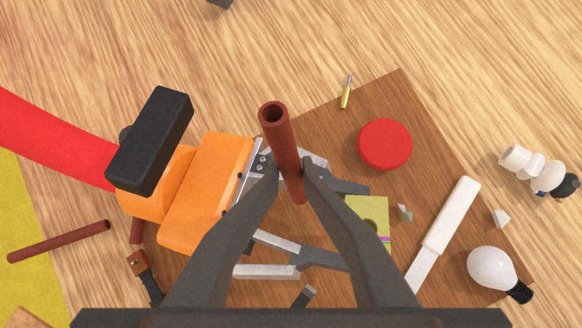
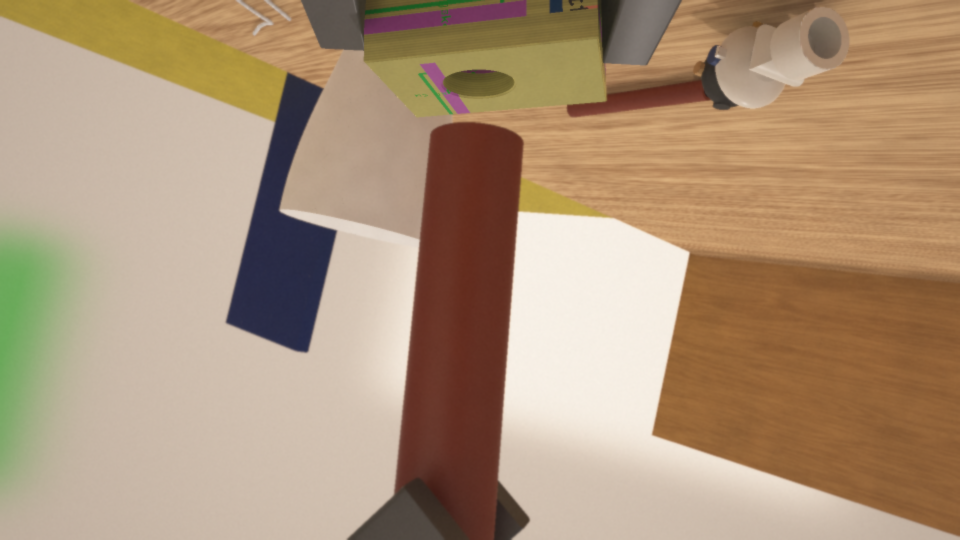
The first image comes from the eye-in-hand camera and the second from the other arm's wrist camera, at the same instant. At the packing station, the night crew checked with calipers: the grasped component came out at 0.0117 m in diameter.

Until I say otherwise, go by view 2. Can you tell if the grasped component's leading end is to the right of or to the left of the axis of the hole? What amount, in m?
0.000 m

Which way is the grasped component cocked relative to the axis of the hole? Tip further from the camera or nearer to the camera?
further

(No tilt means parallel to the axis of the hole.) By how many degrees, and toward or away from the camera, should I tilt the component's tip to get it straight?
3 degrees, toward the camera.

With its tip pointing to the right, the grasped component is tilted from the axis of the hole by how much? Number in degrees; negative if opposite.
5

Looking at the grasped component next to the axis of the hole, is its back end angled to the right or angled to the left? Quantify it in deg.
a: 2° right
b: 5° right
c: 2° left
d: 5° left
d

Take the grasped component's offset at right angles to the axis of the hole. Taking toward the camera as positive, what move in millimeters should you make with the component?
-48 mm

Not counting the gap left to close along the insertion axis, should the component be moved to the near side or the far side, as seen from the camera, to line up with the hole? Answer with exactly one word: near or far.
far

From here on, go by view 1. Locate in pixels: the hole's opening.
[367, 228]

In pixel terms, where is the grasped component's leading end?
[300, 196]

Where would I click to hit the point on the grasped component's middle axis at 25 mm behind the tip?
[295, 183]

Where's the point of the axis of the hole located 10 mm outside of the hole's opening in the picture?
[369, 223]

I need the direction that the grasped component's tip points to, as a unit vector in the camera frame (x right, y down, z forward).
[0.13, 0.39, 0.91]

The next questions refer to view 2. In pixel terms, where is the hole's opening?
[478, 84]

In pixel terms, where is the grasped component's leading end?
[476, 140]

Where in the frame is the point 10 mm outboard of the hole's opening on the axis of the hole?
[478, 133]

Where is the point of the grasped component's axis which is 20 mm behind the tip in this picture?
[462, 299]

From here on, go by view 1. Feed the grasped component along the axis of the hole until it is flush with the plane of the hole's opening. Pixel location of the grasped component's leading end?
[301, 209]

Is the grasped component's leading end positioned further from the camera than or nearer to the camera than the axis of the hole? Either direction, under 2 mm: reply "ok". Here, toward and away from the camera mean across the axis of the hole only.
further

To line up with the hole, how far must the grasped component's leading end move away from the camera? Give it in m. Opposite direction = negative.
-0.003
